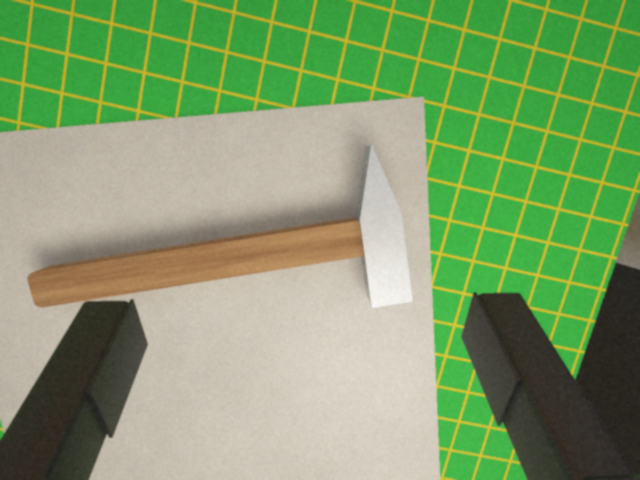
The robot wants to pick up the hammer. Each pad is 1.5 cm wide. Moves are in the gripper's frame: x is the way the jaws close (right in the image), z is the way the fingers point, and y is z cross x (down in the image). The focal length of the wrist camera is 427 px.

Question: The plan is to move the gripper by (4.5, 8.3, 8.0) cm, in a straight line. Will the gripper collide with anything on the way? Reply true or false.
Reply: false

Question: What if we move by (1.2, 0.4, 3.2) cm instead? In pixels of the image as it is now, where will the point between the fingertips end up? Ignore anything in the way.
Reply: (344, 253)

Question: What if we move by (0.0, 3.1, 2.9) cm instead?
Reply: (306, 321)

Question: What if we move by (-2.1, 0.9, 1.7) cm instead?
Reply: (232, 298)

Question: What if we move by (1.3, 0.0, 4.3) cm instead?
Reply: (345, 222)
